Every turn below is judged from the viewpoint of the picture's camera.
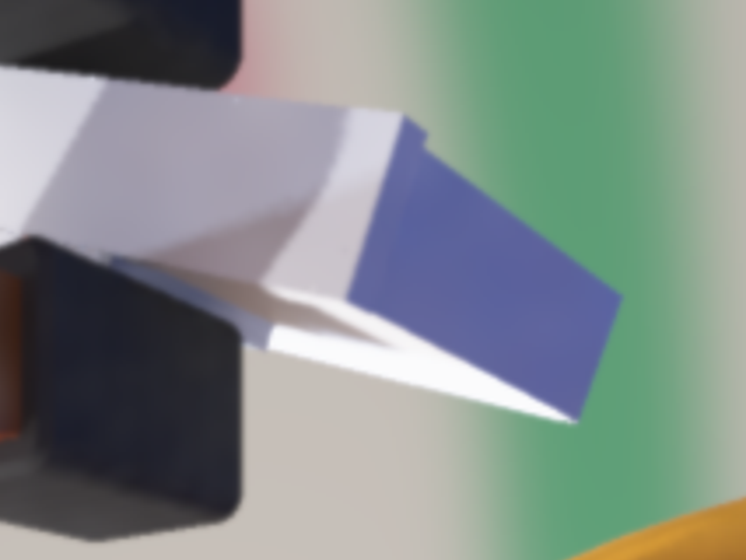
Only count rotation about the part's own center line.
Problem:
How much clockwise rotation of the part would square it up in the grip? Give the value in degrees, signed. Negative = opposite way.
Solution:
-22

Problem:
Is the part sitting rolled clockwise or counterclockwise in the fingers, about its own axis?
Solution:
Clockwise
